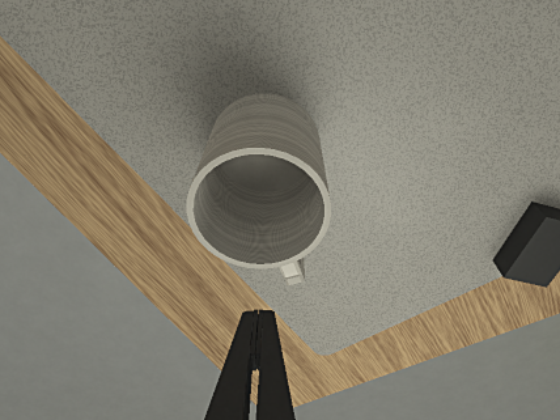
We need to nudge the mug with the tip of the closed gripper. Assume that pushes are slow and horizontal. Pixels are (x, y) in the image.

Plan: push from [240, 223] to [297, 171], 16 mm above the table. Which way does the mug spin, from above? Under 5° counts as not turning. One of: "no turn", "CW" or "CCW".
CCW
